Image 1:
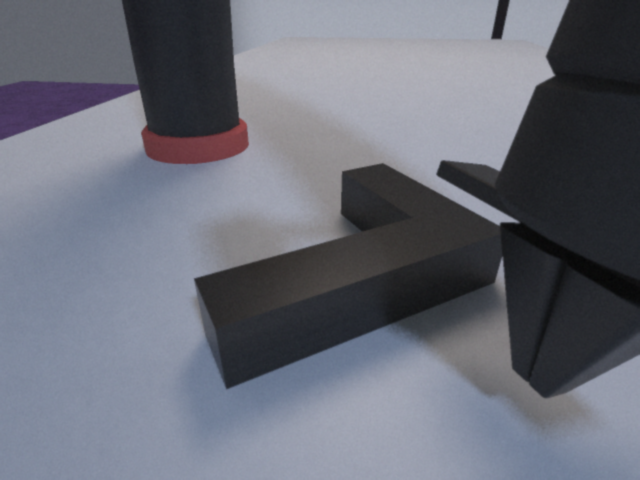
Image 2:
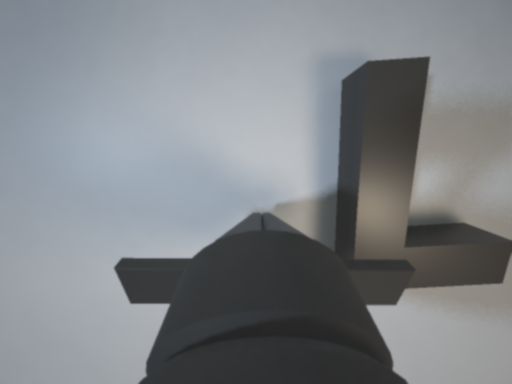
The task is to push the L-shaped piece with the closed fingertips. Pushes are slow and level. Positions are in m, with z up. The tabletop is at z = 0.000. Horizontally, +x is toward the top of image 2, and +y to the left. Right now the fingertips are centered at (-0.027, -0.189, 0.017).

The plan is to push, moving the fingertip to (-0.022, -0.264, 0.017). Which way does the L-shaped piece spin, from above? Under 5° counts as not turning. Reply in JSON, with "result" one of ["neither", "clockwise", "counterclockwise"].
{"result": "neither"}
